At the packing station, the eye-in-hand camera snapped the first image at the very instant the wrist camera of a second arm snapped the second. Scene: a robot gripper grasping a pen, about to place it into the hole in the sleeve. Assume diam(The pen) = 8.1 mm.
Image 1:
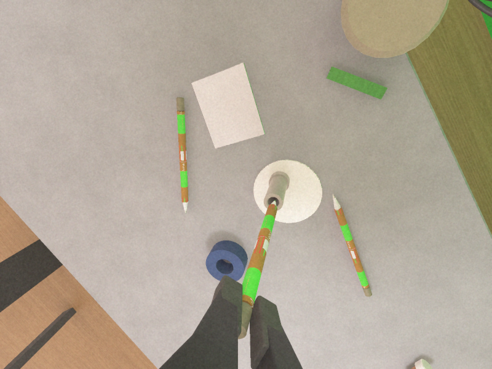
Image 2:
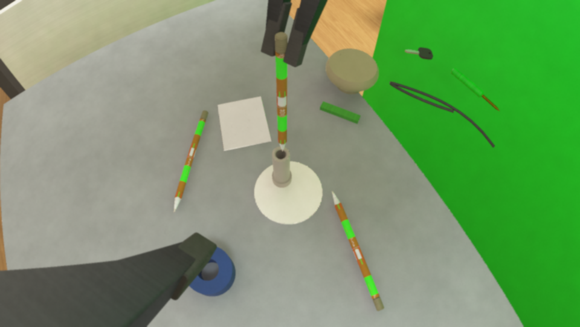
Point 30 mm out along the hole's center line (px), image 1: [268, 219]
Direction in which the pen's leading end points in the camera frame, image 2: [-0.01, 0.51, 0.86]
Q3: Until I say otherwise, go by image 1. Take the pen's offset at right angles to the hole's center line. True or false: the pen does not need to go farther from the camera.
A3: False
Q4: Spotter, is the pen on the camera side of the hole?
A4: Yes
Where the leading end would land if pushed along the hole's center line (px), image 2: [282, 151]
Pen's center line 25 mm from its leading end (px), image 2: [282, 135]
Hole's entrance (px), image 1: [273, 202]
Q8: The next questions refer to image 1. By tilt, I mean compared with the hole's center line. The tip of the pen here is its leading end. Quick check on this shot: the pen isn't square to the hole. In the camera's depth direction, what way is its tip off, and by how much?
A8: Away from the camera, 2°
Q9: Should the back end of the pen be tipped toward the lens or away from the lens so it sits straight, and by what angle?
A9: Away from the lens, 2°
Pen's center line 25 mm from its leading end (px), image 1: [271, 212]
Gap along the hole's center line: 1.3 mm
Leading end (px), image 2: [282, 150]
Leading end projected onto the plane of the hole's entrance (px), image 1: [275, 200]
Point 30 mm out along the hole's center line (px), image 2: [279, 137]
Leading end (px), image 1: [274, 200]
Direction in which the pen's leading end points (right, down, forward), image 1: [0.21, -0.33, 0.92]
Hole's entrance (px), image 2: [280, 153]
